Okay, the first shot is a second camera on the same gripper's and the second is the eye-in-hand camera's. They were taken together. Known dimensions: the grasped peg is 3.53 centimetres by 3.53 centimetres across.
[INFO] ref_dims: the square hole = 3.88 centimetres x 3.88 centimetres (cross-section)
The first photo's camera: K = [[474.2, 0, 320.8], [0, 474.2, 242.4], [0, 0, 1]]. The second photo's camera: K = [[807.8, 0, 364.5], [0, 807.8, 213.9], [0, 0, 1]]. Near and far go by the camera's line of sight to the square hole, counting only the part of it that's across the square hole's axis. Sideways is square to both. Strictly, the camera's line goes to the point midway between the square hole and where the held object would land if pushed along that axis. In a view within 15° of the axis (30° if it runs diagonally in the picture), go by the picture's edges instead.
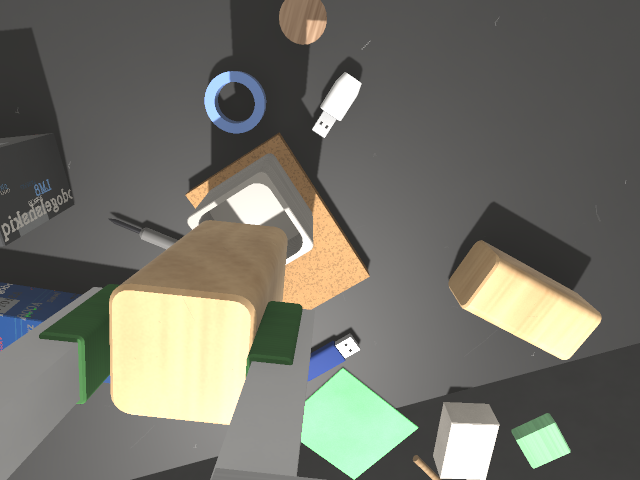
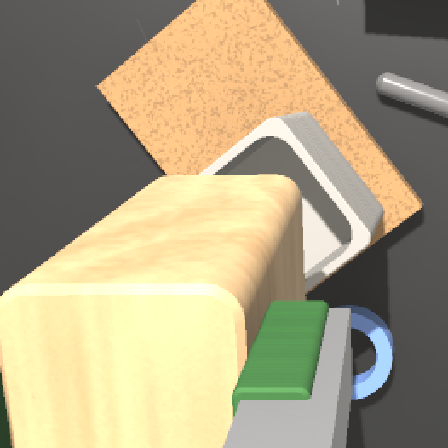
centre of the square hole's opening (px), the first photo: [251, 233]
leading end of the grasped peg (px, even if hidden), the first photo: [240, 266]
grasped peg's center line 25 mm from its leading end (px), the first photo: [226, 288]
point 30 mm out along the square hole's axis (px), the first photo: [242, 258]
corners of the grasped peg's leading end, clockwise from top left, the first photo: [200, 221], [285, 230], [279, 309], [197, 300]
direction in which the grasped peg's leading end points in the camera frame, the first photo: [0.03, -0.25, 0.97]
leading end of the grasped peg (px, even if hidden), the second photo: [227, 249]
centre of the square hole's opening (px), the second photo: [264, 224]
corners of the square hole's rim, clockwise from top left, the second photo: [167, 211], [274, 125], [362, 238], [254, 320]
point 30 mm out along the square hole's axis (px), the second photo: [236, 245]
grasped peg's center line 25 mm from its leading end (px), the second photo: [203, 285]
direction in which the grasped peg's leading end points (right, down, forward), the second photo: [0.03, -0.25, 0.97]
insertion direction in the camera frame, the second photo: [0.10, -0.15, 0.98]
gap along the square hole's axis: 36.6 mm
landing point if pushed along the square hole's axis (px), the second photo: [263, 222]
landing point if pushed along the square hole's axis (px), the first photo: [251, 234]

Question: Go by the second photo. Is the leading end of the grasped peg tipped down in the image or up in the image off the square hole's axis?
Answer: up

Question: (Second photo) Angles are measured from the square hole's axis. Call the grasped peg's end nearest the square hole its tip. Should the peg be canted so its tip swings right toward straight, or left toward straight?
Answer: Right

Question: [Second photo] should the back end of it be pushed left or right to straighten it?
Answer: left

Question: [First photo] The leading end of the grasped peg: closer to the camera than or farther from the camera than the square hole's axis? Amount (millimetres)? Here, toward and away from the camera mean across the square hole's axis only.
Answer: 0.4 mm farther
